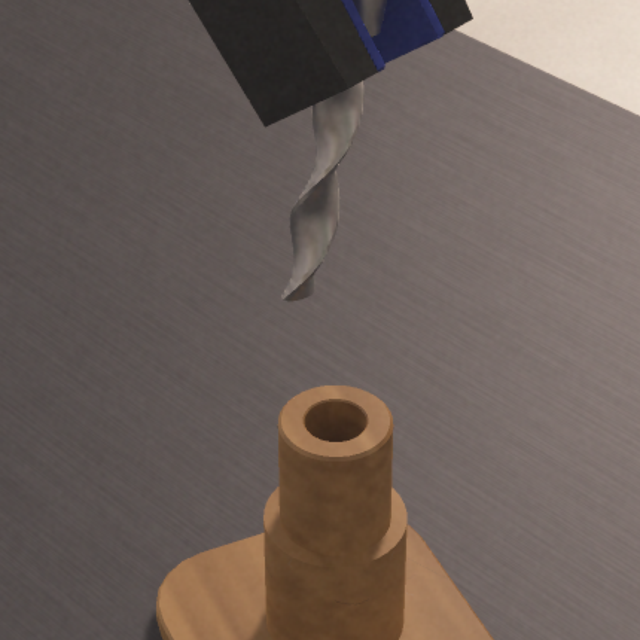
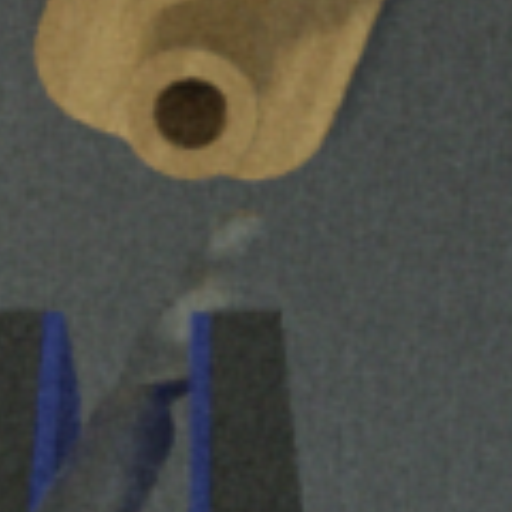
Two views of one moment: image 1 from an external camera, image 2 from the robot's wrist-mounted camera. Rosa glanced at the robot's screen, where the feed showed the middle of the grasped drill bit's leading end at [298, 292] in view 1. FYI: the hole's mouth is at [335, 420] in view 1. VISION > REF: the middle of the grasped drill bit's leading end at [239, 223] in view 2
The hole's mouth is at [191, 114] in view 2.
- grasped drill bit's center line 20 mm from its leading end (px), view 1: [331, 136]
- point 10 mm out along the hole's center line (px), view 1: [335, 355]
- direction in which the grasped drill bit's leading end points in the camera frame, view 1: [-0.16, 0.85, 0.49]
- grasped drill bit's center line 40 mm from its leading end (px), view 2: [102, 487]
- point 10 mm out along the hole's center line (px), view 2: [190, 154]
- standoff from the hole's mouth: 20.9 mm
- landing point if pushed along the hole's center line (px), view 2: [236, 129]
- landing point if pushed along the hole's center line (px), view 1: [300, 431]
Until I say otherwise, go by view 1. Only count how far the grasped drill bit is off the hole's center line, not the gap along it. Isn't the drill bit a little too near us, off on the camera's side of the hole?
Yes
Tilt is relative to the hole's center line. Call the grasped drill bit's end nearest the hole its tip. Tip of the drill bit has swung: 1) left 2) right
1
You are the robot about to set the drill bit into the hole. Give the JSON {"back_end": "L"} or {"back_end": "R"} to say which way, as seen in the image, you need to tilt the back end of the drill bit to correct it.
{"back_end": "L"}
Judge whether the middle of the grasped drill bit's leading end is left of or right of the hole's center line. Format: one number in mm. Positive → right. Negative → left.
-4.2
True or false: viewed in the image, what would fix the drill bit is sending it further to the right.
True
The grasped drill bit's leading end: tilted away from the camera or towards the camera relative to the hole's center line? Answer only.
towards
